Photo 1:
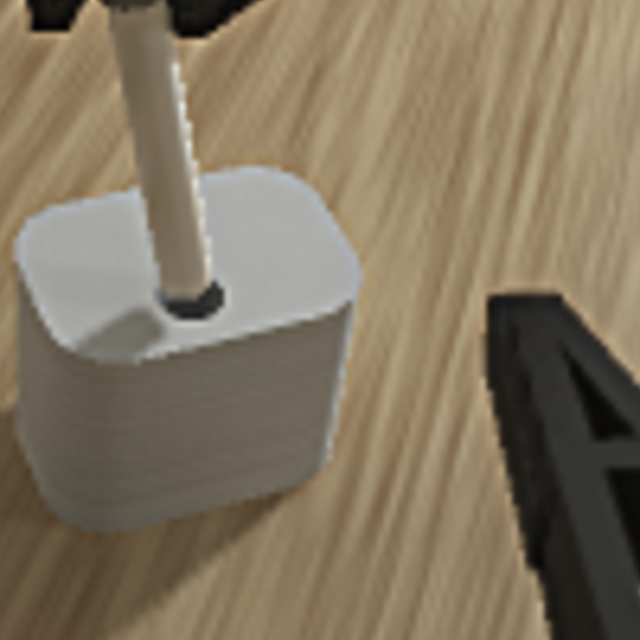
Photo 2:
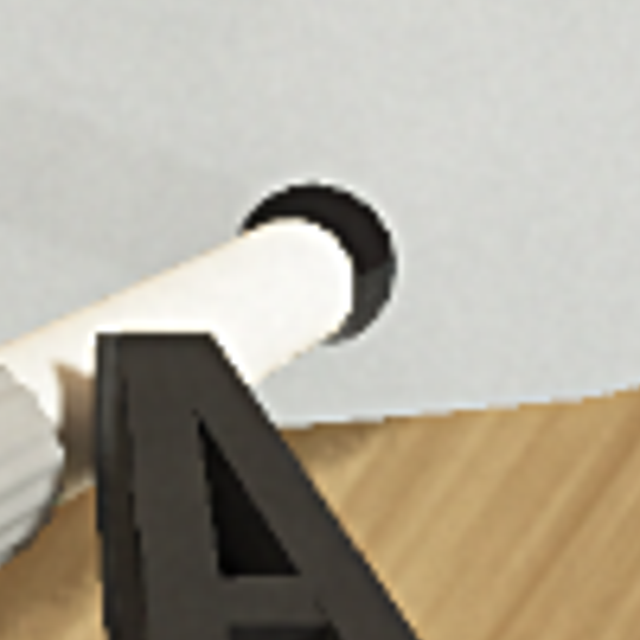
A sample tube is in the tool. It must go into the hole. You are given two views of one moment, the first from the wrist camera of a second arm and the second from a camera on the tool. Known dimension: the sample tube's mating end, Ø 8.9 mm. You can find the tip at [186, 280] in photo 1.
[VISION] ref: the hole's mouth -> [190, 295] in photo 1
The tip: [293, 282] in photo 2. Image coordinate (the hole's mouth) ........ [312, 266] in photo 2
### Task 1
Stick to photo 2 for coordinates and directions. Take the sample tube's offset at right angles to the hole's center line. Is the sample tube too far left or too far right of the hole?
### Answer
left

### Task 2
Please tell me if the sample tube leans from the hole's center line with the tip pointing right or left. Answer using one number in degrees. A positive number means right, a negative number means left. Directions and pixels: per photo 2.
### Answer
11

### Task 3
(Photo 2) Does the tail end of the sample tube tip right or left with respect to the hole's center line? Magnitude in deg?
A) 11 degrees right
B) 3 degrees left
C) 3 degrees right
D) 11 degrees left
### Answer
D
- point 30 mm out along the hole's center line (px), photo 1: [202, 160]
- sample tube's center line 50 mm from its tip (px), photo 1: [144, 52]
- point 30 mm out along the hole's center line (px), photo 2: [277, 338]
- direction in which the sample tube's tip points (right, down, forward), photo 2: [0.37, 0.05, 0.93]
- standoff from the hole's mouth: 4.2 mm
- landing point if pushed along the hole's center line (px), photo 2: [298, 273]
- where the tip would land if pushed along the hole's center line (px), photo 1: [184, 298]
